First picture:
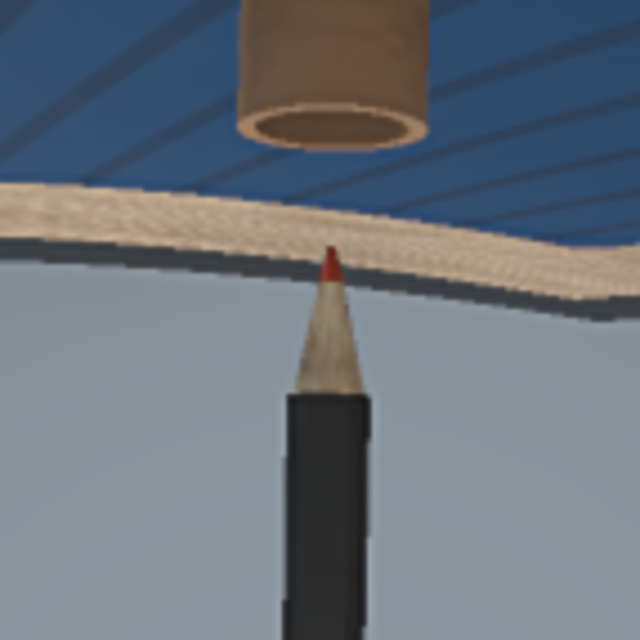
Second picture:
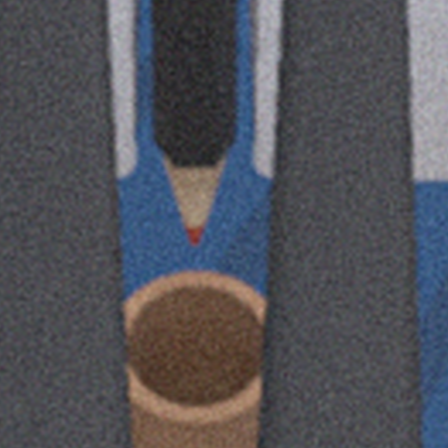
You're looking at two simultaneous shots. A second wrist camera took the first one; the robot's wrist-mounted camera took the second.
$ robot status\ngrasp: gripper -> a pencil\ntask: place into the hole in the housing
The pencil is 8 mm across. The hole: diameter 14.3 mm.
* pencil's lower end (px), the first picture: [331, 247]
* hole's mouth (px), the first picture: [332, 128]
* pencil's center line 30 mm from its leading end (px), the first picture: [325, 554]
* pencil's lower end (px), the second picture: [194, 242]
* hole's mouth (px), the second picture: [196, 344]
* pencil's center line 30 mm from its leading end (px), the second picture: [194, 22]
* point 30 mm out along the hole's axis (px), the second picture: [196, 134]
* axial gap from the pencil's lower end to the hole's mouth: 0.0111 m
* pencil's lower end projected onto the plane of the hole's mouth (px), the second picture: [194, 316]
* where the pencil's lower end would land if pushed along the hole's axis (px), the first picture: [334, 137]
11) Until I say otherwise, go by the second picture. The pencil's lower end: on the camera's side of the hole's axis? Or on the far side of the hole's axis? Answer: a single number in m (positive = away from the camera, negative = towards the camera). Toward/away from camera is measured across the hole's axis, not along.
0.0033
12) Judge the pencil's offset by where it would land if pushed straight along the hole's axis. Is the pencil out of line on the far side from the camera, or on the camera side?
On the far side from the camera, 3.3 mm.
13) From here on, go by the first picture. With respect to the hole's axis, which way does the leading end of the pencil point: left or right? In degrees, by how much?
0°
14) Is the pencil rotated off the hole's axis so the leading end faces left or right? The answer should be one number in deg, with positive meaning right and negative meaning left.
0
